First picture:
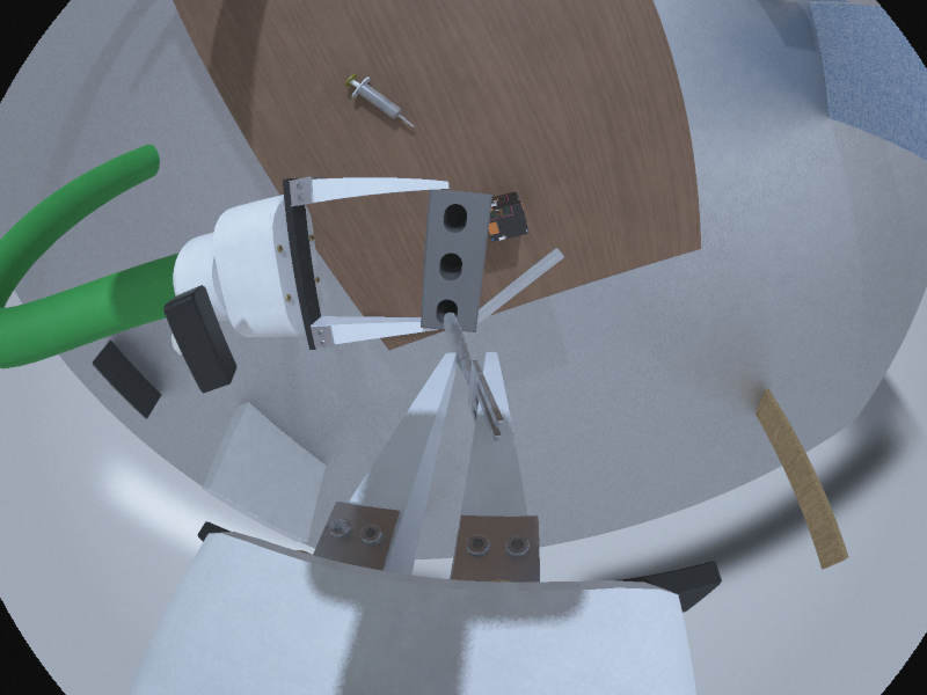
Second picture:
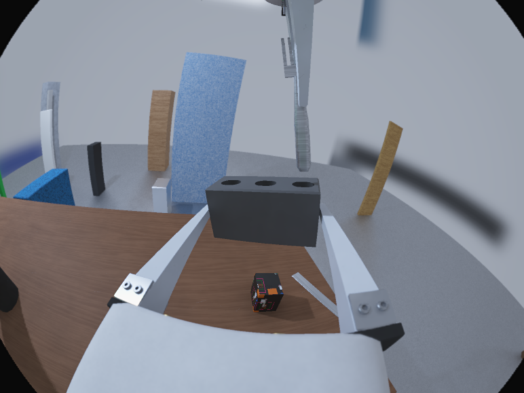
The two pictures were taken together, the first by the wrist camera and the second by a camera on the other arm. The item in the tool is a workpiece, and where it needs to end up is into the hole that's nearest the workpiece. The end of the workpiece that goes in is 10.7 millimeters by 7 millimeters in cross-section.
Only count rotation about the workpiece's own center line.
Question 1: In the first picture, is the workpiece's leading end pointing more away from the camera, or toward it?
Away
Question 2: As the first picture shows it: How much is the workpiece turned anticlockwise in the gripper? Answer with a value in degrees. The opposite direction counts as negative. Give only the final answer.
-10
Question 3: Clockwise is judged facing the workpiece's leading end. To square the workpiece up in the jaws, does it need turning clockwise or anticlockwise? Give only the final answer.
Clockwise
